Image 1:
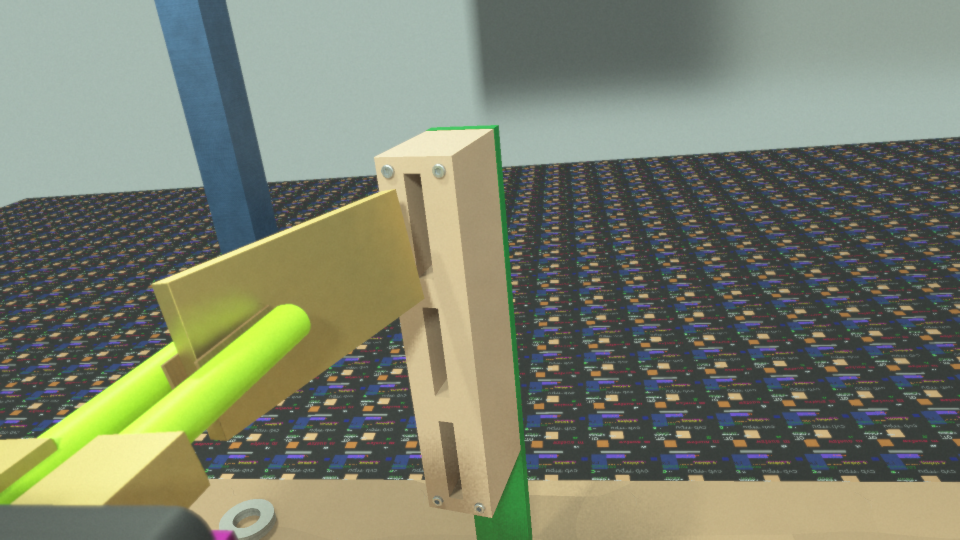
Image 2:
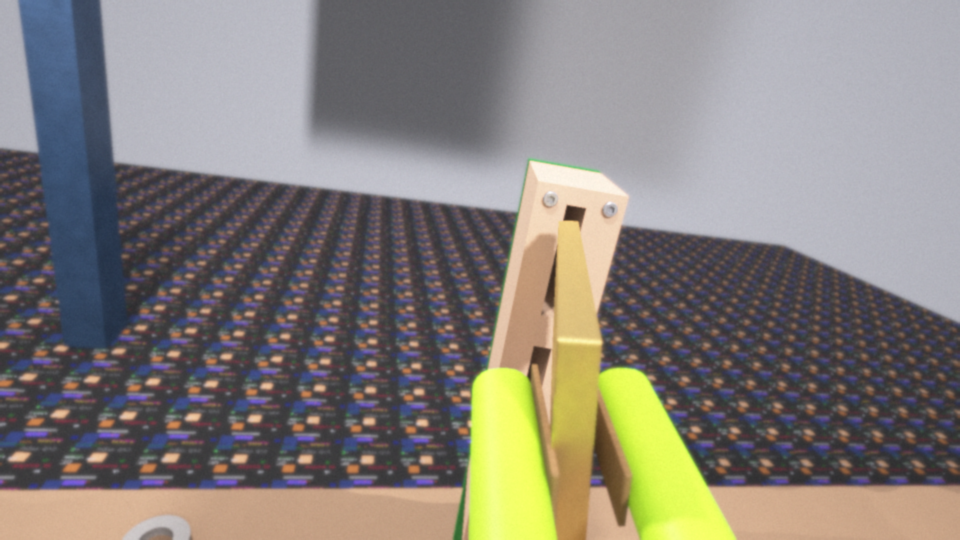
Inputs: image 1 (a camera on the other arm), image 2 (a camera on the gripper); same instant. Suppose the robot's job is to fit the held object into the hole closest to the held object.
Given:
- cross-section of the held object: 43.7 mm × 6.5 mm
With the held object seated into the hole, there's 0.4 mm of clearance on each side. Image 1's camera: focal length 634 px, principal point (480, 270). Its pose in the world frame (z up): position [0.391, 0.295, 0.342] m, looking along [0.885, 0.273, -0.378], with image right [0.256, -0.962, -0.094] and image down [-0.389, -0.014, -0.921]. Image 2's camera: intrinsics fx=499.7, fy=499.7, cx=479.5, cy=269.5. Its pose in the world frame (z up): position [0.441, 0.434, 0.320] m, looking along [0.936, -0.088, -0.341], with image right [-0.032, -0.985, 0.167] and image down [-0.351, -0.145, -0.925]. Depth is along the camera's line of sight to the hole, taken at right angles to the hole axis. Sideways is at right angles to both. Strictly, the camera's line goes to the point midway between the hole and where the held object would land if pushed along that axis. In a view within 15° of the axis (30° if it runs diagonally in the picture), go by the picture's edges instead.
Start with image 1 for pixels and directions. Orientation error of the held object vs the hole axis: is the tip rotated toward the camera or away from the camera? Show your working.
Tip at (403, 245)
50 mm back along its center line: (318, 293)
If it were straight, that would be at (336, 302)
The difference has a component of 9.0 px away from the camera
At about 2.43 px/mm, that's 9.0 / 2.43 = 3.7 mm
Its back end leans asin(3.7 / 50) = 4° that way, so its tip points toward the camera
So: toward

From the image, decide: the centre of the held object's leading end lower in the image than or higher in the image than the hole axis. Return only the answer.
lower

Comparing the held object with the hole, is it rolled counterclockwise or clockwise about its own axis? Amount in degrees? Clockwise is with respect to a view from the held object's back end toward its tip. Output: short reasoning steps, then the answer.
Across its tip, its midline runs from (388, 189) to (418, 298)
Matched to the hole, that would run from (397, 189) to (410, 298)
So it's rolled about 10° counterclockwise
So: counterclockwise, 10°

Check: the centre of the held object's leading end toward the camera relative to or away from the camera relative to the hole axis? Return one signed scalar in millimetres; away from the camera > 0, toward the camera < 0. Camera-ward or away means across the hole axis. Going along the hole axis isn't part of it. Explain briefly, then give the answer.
Image 1: tip at (403, 245), hole at (419, 227)
Image 2: tip at (564, 283), hole at (562, 264)
Let g be the gap along the axis, d the offset away from image 1's camera, and s the offset downward in image 1
s ≈ 1.5 mm
In image 1 it looks 8.8 mm out along the axis: 0.52 g + 0.85 d = 8.8
In image 2 it looks -1.5 mm across the axis (right is positive): -1.0 d + 0.08 s = -1.5
Solving: g = 14.3 mm, d = 1.6 mm
So: 1.6

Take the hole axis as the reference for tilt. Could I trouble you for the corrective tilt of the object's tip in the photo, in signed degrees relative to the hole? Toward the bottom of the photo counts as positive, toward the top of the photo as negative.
-7°

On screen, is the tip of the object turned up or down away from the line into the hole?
down

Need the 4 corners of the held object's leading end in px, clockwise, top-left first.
(382, 191), (395, 188), (424, 298), (411, 299)

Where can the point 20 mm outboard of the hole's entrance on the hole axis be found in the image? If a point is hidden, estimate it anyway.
(397, 245)

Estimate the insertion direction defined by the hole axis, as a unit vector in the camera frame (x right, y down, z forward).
[0.32, -0.39, 0.86]

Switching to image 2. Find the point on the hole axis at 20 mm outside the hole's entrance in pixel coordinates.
(569, 283)

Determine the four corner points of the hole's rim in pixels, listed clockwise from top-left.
(566, 204), (586, 208), (559, 318), (540, 315)

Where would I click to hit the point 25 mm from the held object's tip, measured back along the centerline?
(565, 307)

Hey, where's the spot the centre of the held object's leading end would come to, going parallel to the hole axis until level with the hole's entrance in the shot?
(560, 269)

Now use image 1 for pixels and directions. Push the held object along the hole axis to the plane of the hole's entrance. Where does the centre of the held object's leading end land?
(418, 233)

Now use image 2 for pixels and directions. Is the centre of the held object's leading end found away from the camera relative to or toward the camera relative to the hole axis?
away

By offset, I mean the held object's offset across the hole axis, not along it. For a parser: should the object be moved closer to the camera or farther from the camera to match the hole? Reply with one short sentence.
It should be moved closer to the camera.
